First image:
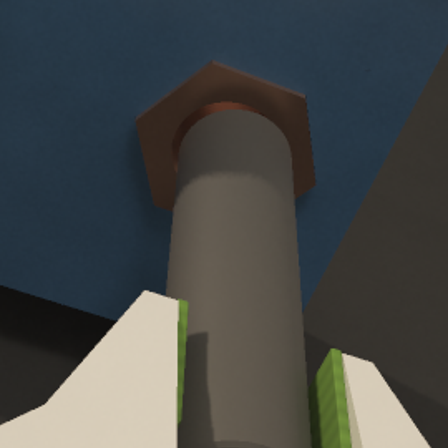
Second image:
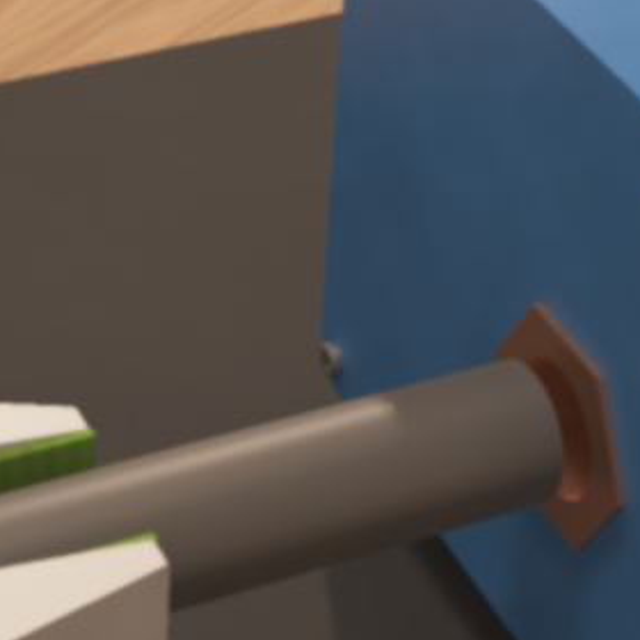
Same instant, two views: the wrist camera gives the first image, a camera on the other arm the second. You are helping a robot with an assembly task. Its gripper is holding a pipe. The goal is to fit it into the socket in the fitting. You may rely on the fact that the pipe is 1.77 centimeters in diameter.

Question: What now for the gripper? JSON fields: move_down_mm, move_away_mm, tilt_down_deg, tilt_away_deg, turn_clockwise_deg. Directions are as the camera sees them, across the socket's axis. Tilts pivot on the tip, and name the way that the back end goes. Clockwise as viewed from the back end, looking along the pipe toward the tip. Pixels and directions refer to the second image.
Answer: {"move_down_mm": 0.5, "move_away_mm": 1.5, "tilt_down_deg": 0, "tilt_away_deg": 0, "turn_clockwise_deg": 0}
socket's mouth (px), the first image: [227, 153]
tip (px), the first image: [234, 161]
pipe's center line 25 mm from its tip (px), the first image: [233, 250]
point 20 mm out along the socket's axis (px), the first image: [225, 220]
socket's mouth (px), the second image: [553, 427]
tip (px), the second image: [527, 430]
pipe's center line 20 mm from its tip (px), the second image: [381, 471]
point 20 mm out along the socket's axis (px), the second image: [410, 468]
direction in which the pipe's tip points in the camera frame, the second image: [0.90, -0.15, 0.41]
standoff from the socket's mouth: 4.4 mm
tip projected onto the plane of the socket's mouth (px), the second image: [557, 421]
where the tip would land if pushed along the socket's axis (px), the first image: [235, 147]
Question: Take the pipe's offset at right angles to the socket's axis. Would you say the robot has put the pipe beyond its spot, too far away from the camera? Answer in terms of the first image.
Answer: No
